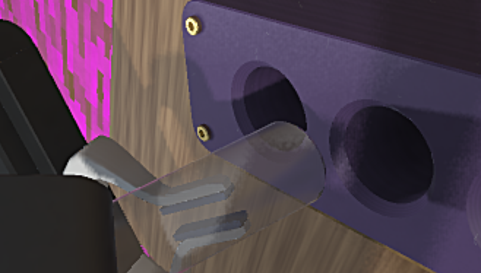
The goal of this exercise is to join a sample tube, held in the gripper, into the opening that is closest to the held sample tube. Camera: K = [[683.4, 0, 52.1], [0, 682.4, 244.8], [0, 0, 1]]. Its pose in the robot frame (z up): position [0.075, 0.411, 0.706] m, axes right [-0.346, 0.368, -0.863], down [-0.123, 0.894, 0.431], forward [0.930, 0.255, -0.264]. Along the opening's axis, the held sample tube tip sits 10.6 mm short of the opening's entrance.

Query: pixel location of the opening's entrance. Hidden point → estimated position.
[378, 159]
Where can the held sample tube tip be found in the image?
[295, 161]
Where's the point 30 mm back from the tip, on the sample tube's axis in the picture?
[153, 233]
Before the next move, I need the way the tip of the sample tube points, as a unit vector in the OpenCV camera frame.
[0.87, -0.43, 0.26]
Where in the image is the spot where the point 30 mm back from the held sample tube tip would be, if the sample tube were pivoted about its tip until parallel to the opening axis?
[153, 234]
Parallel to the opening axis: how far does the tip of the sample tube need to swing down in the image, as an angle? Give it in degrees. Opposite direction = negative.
-0.3
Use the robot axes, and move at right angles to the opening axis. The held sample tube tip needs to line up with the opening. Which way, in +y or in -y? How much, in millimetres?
+y, 4.3 mm
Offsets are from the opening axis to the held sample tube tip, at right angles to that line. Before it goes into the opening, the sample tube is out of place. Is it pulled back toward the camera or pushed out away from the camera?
Pushed out
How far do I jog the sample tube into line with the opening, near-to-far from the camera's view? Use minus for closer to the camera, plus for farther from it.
-5.1 mm
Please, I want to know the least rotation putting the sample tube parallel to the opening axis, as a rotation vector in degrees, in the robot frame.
[0, 0, 0]
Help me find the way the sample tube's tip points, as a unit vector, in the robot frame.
[0.00, 0.00, -1.00]
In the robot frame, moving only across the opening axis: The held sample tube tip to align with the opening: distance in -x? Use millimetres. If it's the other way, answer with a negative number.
+7.0
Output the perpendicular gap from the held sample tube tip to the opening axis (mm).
8.2 mm
